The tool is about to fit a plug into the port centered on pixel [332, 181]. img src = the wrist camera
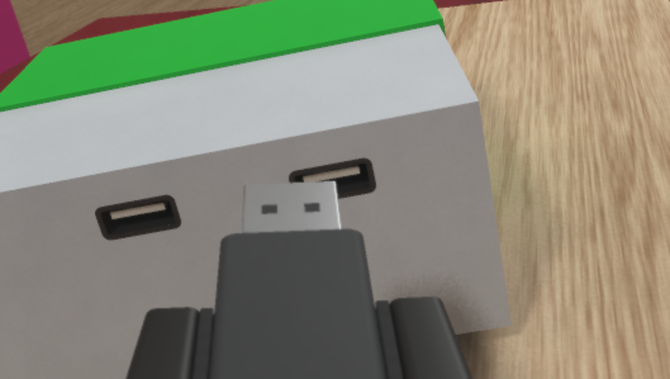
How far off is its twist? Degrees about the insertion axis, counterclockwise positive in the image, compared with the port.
-10.6

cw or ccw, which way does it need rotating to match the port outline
ccw

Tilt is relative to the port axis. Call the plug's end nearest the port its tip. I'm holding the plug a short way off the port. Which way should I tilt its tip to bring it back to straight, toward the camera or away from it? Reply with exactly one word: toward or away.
away

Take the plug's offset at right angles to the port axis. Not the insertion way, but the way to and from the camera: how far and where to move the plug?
13 mm farther from the camera

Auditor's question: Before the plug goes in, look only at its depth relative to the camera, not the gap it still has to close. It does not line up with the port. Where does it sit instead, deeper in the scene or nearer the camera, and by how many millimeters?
Nearer the camera, 13 mm

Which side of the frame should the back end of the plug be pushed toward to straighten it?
Left

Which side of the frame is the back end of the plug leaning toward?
Right

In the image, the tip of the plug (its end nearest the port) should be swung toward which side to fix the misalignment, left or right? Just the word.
right

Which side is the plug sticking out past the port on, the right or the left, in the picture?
left
